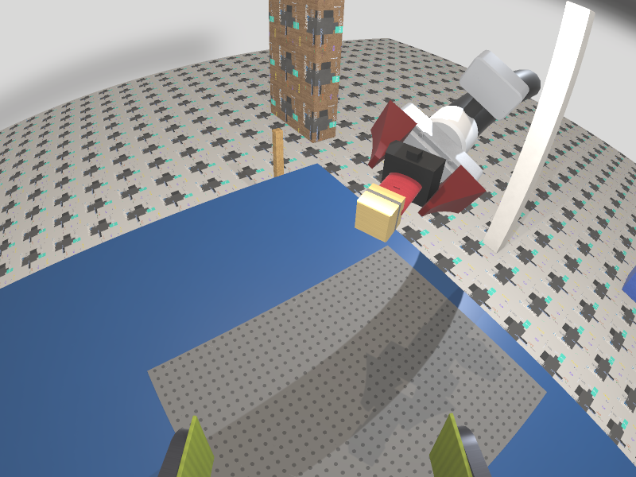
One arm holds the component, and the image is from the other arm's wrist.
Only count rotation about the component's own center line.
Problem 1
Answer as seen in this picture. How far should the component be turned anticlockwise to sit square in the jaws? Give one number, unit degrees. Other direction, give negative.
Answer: -24
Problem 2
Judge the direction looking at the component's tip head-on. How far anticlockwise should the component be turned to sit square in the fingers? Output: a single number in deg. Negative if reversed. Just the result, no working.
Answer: -24
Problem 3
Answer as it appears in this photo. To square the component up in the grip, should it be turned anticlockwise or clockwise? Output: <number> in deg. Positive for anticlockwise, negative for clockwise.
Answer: -24
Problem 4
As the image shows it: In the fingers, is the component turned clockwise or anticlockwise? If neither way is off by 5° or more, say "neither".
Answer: anticlockwise
